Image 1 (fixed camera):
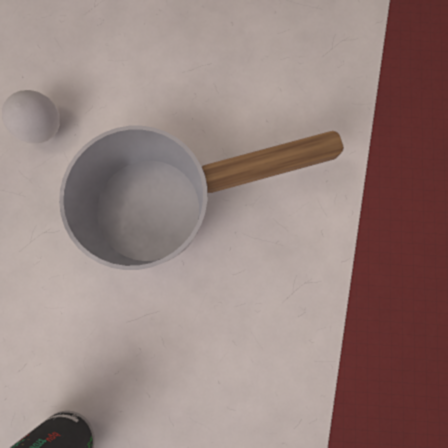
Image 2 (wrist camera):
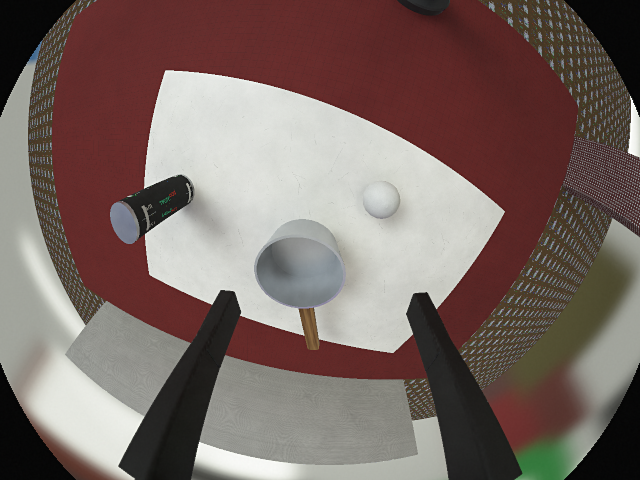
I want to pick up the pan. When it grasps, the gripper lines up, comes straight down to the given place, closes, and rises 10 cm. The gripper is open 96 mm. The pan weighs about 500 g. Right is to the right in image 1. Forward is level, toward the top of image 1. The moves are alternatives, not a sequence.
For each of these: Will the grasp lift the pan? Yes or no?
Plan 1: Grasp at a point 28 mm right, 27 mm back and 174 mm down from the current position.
No
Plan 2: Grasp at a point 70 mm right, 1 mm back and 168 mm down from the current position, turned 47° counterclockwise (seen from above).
Yes
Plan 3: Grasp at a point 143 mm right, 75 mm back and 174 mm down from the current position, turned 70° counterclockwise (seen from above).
No
